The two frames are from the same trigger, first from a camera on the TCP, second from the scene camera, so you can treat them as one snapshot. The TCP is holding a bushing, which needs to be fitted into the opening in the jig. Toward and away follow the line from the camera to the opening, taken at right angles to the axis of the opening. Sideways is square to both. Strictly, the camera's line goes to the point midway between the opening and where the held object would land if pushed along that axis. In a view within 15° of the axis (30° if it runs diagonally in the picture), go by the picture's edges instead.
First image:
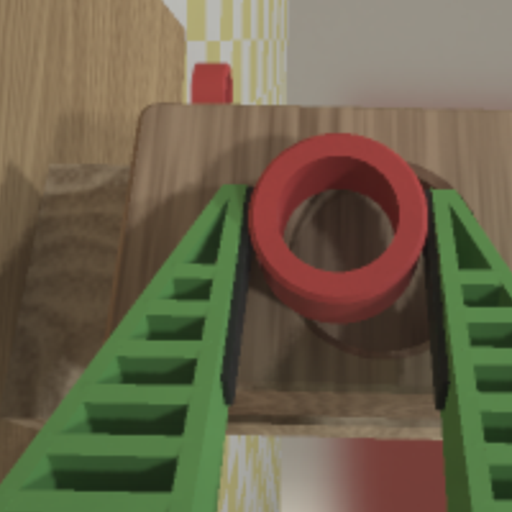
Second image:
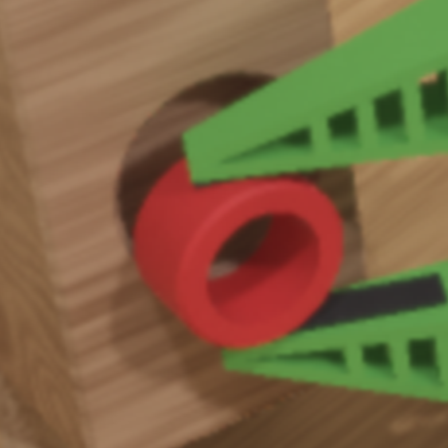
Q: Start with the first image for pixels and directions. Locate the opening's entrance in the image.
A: x=382, y=252

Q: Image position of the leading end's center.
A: x=338, y=241

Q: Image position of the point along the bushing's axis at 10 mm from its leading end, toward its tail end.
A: x=338, y=223

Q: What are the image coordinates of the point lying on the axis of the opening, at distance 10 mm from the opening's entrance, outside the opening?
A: x=385, y=235

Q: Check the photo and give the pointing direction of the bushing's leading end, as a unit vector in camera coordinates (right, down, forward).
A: [0.01, 0.46, 0.89]

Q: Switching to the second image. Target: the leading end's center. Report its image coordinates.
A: x=217, y=223

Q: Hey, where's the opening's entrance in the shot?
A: x=219, y=177

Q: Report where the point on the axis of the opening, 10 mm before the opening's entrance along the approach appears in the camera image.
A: x=249, y=205

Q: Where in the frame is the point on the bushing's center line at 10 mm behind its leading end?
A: x=247, y=252

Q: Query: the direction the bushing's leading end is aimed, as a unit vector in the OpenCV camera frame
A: [-0.58, -0.44, 0.68]

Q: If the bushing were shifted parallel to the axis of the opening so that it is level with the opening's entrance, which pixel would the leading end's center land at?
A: x=216, y=222

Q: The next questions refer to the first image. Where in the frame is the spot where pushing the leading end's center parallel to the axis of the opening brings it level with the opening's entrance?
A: x=338, y=241

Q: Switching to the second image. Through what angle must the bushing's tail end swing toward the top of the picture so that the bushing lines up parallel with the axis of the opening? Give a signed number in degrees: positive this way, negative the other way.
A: 0

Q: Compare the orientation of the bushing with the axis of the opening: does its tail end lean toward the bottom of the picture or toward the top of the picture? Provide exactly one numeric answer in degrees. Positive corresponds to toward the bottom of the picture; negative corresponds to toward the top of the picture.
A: 0

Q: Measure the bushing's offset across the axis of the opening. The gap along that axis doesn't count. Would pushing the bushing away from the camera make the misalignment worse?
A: Yes

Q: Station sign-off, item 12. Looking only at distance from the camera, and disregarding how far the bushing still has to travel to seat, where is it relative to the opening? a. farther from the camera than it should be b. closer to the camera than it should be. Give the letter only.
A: a
